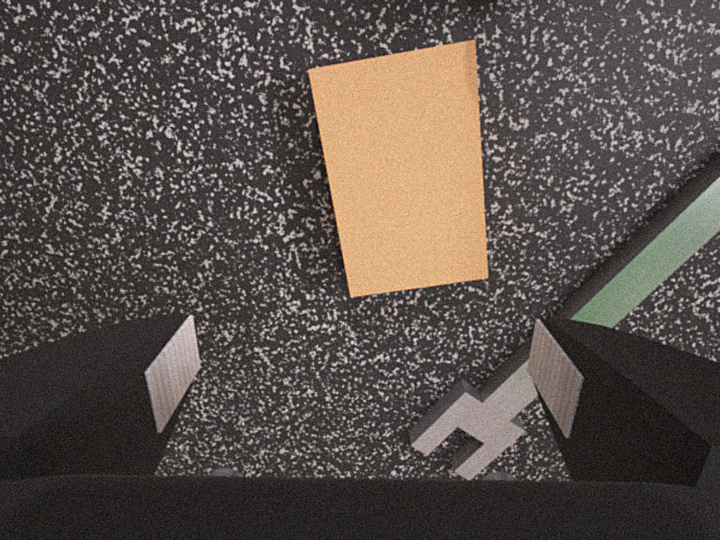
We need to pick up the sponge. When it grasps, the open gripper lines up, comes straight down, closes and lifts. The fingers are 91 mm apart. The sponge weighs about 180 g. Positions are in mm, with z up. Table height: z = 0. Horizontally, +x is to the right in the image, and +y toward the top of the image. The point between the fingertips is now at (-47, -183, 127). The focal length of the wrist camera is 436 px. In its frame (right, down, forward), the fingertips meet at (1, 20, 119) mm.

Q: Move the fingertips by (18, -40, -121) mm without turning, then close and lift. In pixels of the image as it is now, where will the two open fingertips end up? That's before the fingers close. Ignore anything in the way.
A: (316, 288) and (478, 290)

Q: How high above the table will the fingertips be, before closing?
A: 6 mm

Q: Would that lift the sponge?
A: No.

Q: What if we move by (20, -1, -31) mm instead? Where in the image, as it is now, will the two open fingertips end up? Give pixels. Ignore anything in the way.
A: (287, 295) and (556, 298)

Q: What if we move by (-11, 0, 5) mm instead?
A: (148, 352) and (496, 356)

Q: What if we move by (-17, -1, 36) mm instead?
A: (47, 441) and (504, 447)

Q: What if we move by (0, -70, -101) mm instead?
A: (281, 353) and (447, 355)

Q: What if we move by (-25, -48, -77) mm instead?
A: (216, 341) and (406, 343)

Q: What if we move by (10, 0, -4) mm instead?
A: (238, 335) and (563, 339)

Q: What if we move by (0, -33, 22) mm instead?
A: (184, 498) and (542, 503)

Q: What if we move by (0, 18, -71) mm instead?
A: (253, 210) and (476, 212)
